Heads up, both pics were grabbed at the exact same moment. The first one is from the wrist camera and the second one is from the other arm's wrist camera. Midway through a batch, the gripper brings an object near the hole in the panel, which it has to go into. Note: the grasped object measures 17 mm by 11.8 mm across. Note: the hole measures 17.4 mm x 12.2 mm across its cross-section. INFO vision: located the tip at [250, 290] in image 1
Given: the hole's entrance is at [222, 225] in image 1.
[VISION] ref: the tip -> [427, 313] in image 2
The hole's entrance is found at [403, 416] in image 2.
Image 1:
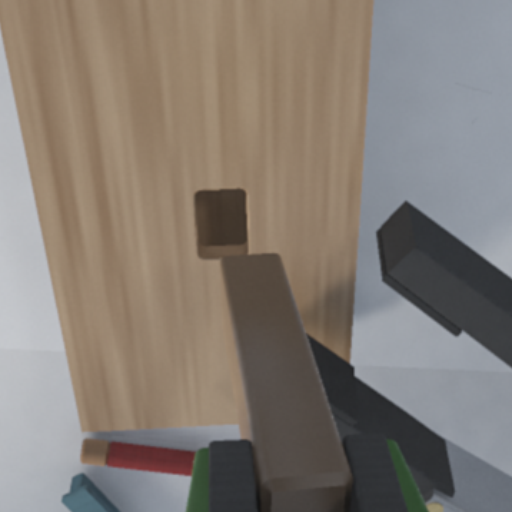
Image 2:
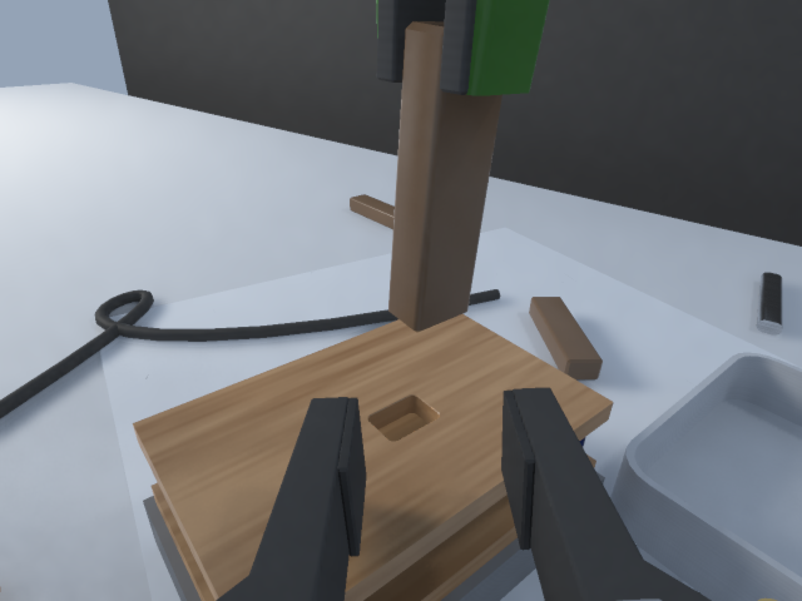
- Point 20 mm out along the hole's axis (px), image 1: [224, 265]
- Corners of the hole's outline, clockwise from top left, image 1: [193, 190], [247, 188], [249, 257], [198, 259]
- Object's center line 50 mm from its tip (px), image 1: [292, 465]
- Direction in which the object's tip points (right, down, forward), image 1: [-0.12, -0.59, 0.80]
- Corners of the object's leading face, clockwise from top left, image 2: [392, 313], [437, 296], [463, 313], [416, 332]
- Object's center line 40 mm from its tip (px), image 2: [446, 148]
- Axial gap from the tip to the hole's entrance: 35 mm
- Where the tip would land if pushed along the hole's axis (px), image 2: [421, 423]
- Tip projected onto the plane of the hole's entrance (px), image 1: [243, 215]
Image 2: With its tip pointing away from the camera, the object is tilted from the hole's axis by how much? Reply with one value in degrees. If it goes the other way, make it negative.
3
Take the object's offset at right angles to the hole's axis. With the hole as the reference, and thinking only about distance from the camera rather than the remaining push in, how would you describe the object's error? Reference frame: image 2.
Closer to the camera than the target
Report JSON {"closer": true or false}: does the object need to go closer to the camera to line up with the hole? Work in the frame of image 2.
{"closer": false}
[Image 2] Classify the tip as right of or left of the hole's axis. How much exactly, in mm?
Right, 5 mm
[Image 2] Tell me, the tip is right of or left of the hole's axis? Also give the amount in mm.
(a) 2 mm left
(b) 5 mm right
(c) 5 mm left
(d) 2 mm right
b
